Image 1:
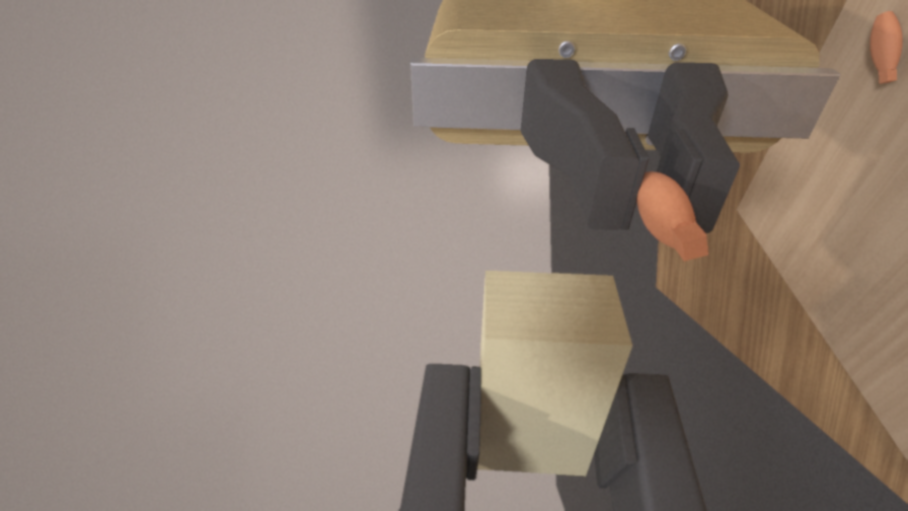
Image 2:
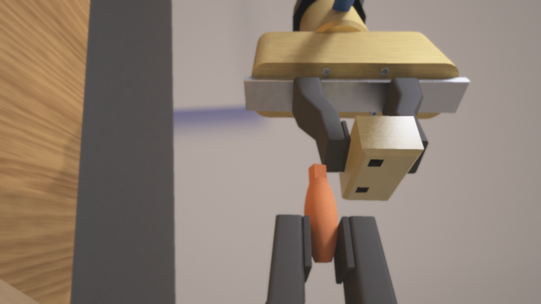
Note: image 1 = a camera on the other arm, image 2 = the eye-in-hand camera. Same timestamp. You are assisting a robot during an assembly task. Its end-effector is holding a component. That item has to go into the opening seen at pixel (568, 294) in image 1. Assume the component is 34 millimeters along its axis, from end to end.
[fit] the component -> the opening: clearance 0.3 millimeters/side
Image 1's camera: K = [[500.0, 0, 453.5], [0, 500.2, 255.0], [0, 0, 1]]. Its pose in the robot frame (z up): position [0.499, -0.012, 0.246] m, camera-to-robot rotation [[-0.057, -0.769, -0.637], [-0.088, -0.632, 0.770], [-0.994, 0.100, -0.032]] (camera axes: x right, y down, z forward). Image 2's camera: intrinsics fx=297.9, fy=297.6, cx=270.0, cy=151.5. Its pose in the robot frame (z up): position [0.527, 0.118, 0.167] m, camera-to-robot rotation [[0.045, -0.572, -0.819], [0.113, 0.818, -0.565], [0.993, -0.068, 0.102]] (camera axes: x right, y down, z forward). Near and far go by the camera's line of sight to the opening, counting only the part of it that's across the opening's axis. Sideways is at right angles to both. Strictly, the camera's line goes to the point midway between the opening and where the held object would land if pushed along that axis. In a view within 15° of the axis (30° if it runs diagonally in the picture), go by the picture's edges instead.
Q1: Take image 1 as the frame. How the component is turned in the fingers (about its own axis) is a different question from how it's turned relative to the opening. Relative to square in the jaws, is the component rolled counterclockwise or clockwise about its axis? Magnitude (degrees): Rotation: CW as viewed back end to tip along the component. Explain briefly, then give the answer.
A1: Across its tip, its midline runs from [682, 251] to [707, 245]
Square in the fingers, that would run from [683, 248] to [707, 249]
So it's rolled about 20° clockwise
Answer: clockwise, 20 degrees

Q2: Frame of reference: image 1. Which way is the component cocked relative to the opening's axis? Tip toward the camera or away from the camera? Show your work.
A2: Tip at [695, 248]
30 mm back along its center line: [649, 190]
If it were straight, that would be at [656, 171]
The difference has a component of 14.6 px away from the camera
At about 3.31 px/mm, that's 14.6 / 3.31 = 4.4 mm
Its back end leans asin(4.4 / 30) = 8° that way, so its tip points toward the camera
Answer: toward

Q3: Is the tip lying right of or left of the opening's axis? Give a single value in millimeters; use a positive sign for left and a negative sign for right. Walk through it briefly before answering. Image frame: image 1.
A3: Tip at [695, 248], opening at [568, 294]
Gap along the axis ≈ 6.8 mm
Pushed straight in, it lands at [706, 271]
Its miss has a component of 138.5 px right
Scale that way ≈ 5.44 px/mm
Offset = 138.5 / 5.44 = 25.5 mm
Answer: -25.5

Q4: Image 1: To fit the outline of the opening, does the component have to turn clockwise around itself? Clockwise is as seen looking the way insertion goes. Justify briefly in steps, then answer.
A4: Across its tip, its midline runs from [682, 251] to [707, 245]
Matched to the opening, that would run from [683, 248] to [707, 249]
So it's rolled about 20° clockwise
Answer: no

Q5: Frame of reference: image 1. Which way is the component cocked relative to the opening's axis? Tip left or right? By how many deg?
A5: right, 5 degrees

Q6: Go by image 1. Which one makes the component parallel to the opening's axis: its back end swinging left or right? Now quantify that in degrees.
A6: right, 5 degrees
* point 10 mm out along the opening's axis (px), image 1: [563, 261]
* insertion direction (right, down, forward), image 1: [-0.06, 0.64, -0.77]
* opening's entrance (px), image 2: [375, 163]
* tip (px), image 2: [317, 166]
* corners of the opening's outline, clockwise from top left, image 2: [370, 159], [384, 159], [380, 166], [367, 166]
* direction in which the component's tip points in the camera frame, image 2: [0.01, -0.91, 0.42]
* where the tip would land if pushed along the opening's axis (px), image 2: [316, 151]
